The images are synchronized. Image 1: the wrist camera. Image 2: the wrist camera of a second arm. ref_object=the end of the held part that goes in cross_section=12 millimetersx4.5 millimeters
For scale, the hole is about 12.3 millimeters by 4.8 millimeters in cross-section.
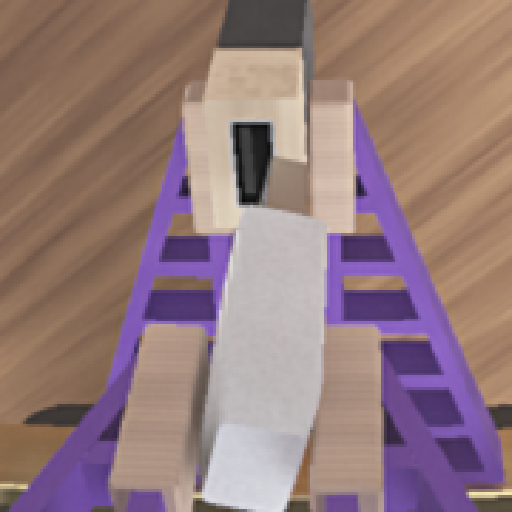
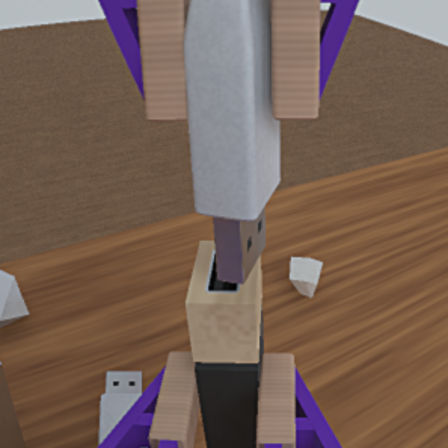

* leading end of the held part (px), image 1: (280, 199)
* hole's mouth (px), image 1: (254, 165)
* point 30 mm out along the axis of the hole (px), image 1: (230, 326)
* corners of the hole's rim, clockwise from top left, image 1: (231, 122), (271, 121), (276, 206), (238, 206)
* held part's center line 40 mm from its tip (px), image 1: (255, 443)
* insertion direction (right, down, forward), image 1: [0.00, -0.45, 0.89]
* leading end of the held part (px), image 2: (242, 262)
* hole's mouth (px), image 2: (225, 269)
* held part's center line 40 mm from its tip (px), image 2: (232, 14)
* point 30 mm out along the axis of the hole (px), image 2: (215, 101)
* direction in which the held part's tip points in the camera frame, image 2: [0.00, 0.88, 0.48]
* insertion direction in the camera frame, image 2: [0.00, 0.88, 0.48]
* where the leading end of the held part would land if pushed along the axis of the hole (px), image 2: (243, 279)
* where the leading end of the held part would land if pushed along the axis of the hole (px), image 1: (282, 183)
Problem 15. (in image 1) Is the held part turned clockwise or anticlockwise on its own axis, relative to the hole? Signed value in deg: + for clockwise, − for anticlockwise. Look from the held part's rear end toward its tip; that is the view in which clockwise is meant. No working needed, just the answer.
15
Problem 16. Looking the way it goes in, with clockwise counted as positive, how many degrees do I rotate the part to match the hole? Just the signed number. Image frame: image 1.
-15
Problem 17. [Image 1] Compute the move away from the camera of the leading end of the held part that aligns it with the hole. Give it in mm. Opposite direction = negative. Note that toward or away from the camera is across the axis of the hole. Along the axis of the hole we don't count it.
-2
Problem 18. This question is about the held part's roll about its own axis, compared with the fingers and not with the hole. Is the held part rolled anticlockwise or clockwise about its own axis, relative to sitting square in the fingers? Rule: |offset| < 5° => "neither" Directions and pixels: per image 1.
clockwise
